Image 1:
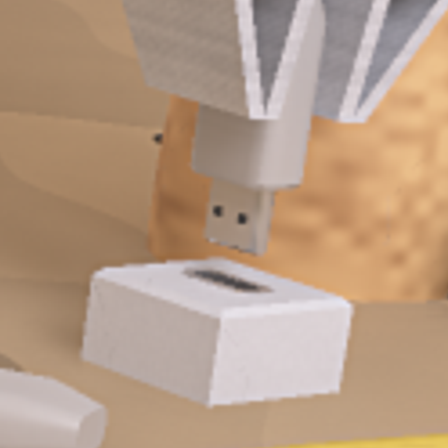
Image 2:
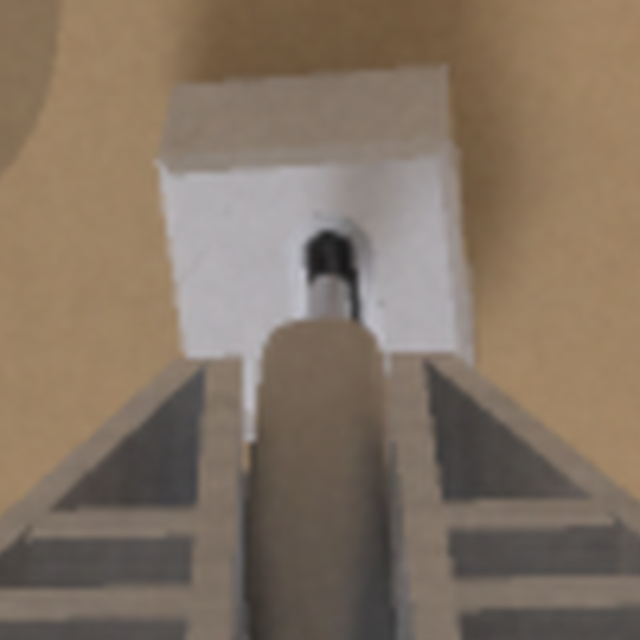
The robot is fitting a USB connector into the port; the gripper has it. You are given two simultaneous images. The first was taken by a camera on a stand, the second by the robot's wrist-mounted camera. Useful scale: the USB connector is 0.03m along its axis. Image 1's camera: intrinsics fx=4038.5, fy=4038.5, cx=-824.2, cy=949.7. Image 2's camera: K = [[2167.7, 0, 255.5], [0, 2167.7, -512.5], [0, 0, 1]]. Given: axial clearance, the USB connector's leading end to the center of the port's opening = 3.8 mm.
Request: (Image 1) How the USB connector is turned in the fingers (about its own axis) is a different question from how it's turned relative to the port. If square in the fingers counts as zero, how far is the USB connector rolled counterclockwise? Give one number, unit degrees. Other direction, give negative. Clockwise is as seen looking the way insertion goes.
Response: 5
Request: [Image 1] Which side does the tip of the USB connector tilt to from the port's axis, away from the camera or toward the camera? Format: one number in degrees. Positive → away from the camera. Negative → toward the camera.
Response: 0
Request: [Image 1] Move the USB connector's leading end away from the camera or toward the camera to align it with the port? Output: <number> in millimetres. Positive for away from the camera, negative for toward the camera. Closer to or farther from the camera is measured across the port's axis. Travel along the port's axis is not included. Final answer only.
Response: 0.1
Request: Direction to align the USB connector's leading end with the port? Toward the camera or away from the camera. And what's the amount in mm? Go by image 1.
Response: away, 0.1 mm
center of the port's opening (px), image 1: (227, 281)
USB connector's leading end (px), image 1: (234, 246)
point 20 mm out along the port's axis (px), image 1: (256, 88)
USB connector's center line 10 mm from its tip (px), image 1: (249, 149)
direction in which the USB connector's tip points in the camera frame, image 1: [-0.05, 0.92, 0.38]
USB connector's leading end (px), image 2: (333, 336)
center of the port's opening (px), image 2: (334, 296)
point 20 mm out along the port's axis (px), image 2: (320, 519)
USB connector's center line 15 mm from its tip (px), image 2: (324, 505)
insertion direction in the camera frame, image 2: [0.07, -0.22, 0.97]
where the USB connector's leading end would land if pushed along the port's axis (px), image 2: (336, 299)
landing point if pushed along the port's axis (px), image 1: (229, 281)
